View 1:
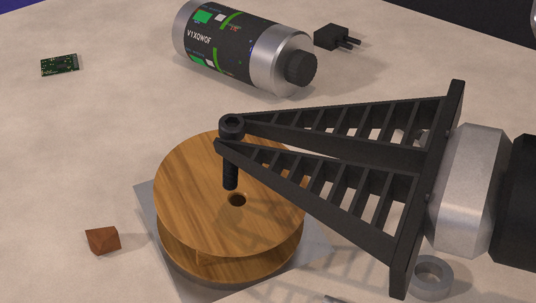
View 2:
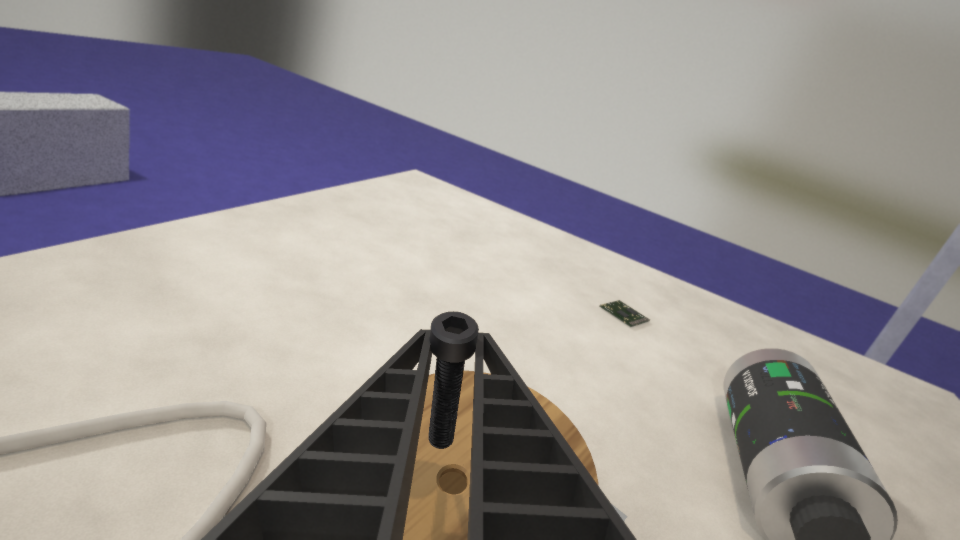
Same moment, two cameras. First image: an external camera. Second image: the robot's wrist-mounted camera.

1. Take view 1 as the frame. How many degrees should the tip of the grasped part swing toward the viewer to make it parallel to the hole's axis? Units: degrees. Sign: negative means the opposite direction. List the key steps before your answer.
Tip at (230, 185)
30 mm back along its center line: (231, 146)
If it were straight, that would be at (231, 146)
The difference has a component of 0.0 px toward the viewer
At about 1.6 px/mm, that's 0.0 / 1.6 = 0.0 mm
Its back end leans asin(0.0 / 30) = 0° that way
Final answer: 0
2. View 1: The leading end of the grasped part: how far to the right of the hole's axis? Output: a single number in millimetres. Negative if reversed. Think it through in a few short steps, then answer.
Tip at (230, 185), hole at (237, 198)
Gap along the axis ≈ 17.2 mm
Pushed straight in, it lands at (229, 204)
Its miss has a component of 8.3 px to the left
Scale that way ≈ 1.88 px/mm
Offset = 8.3 / 1.88 = 4.4 mm
Final answer: -4.4
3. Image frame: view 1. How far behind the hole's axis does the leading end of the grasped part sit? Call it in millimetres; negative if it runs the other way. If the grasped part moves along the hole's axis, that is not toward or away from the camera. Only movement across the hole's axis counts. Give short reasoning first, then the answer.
View 1: tip at (230, 185), hole at (237, 198)
View 2: tip at (440, 438), hole at (453, 479)
Let g be the gap along the axis, d the offset away from view 1's camera, and s the offset to the right in view 1
s ≈ -4.4 mm
In view 1 it looks 6.5 mm out along the axis: 0.59 g + 0.81 d + 0.01 s = 6.5
In view 2 it looks -5.9 mm across the axis (right is positive): 0.89 d + 0.46 s = -5.9
Solving: g = 17.1 mm, d = -4.4 mm
Final answer: -4.4
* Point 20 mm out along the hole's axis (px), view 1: (239, 175)
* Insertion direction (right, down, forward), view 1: [-0.07, 0.65, 0.76]
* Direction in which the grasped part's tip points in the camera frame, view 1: [-0.07, 0.65, 0.76]
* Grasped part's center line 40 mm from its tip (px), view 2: (452, 344)
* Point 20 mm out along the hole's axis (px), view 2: (459, 441)
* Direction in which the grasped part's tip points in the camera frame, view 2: [-0.12, 0.80, 0.59]
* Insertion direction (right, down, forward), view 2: [-0.12, 0.80, 0.59]
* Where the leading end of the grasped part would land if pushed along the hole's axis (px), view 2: (436, 471)
